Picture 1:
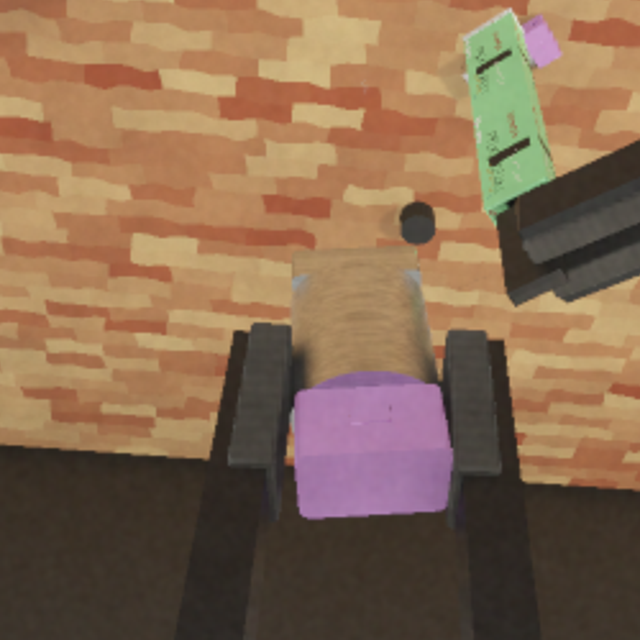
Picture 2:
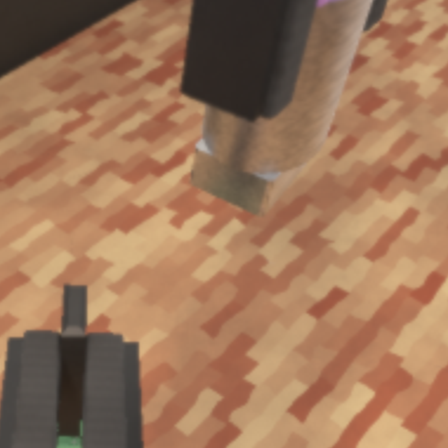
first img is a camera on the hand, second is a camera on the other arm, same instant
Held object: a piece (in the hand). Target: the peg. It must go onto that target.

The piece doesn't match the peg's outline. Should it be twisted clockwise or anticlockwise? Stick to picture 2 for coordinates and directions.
anticlockwise
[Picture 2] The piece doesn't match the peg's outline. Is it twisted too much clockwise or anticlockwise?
clockwise
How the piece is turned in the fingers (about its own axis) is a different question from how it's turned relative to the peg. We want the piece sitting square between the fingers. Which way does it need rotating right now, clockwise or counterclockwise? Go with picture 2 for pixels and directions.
It needs rotating clockwise, by 2°.
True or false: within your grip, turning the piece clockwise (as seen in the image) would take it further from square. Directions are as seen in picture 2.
False
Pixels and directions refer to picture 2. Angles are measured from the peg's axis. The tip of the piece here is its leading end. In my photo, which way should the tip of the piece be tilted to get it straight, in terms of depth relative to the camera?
Toward the camera
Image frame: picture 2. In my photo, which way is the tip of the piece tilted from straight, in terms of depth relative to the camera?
Away from the camera
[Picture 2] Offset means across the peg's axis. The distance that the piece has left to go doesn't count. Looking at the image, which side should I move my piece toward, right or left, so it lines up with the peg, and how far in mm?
Left, 28.7 mm
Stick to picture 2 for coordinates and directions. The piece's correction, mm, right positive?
-28.7 mm
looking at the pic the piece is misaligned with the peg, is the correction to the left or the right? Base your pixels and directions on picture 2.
to the left
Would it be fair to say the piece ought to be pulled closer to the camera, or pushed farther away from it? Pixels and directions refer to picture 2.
pulled
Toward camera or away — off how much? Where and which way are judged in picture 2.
29.4 mm away from the camera.
